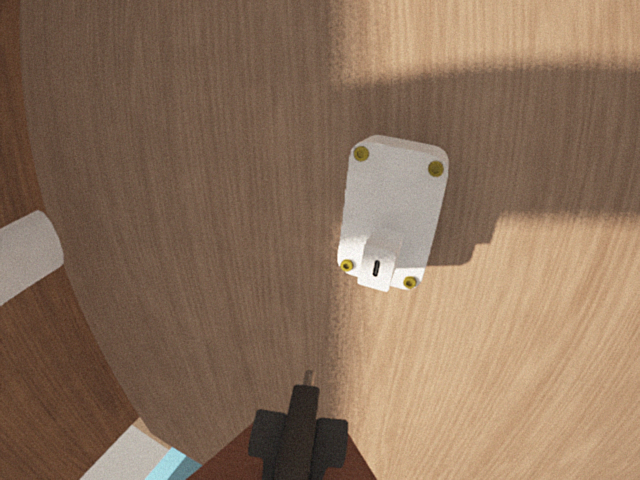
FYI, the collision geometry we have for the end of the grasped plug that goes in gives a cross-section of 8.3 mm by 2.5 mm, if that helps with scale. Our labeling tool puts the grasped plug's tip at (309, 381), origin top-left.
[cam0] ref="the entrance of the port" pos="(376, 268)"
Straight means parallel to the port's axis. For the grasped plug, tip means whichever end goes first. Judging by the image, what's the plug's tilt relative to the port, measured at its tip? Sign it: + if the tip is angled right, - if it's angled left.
-14°

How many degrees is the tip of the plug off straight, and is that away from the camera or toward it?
13°, away from the camera

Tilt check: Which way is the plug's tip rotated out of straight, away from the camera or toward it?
The tip is rotated 13° away from the camera.

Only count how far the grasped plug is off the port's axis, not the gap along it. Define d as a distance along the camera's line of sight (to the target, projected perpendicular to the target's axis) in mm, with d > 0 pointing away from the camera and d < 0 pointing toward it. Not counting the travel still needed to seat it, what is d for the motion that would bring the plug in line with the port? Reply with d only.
3.1

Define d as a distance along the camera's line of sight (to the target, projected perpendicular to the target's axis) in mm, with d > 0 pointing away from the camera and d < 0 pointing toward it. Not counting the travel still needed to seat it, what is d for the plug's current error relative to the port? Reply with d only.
-3.1

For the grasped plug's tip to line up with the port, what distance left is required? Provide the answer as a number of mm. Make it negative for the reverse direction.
-2.3
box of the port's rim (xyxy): [372, 259, 380, 277]
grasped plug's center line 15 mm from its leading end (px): (301, 425)
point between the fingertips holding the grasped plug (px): (302, 423)
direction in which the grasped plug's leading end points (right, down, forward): [0.10, -0.32, 0.94]
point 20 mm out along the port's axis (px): (363, 295)
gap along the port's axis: 66.3 mm
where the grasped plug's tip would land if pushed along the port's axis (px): (374, 260)
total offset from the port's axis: 3.9 mm
